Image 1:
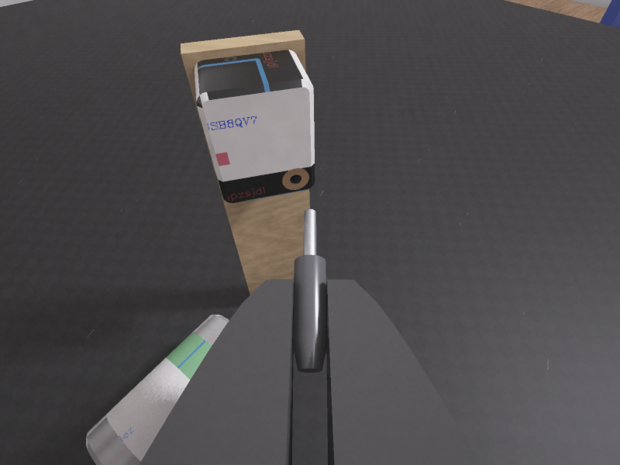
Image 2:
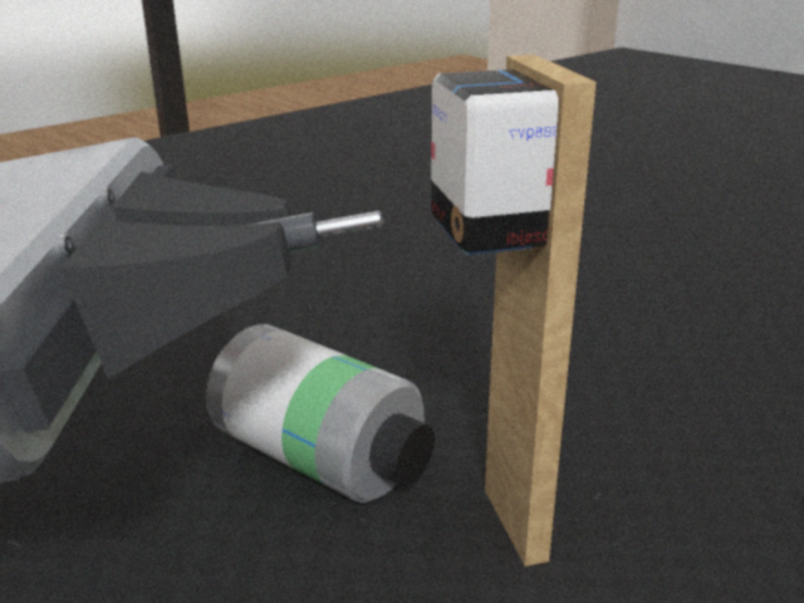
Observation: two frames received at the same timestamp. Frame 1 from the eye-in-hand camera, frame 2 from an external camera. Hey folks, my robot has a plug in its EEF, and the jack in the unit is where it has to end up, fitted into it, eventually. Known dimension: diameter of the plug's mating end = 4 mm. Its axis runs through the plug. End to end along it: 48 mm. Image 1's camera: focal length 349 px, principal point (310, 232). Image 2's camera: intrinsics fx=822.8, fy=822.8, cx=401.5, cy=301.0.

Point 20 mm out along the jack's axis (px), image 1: (308, 217)
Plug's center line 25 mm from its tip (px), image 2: (290, 234)
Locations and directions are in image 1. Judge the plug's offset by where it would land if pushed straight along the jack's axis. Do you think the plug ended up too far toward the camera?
Yes
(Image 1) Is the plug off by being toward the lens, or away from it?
Toward the lens, 3.8 mm.
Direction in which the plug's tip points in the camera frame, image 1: [0.00, -0.86, 0.51]
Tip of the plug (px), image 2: (382, 218)
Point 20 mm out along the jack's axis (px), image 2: (386, 231)
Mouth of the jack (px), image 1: (295, 179)
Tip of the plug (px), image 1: (309, 211)
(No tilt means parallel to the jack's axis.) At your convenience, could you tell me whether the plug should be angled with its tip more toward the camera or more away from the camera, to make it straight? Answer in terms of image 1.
Away
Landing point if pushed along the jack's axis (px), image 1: (295, 170)
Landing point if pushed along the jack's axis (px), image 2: (457, 211)
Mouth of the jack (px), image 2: (457, 224)
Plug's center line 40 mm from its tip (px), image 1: (309, 337)
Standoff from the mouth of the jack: 21.1 mm
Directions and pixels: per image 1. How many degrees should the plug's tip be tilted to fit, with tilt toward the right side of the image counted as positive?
-16°
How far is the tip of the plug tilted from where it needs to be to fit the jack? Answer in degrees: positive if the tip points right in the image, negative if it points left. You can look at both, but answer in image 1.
+16°
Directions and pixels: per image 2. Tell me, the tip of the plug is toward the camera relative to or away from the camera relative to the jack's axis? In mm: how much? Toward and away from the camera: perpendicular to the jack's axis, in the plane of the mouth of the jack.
Toward, 1.7 mm
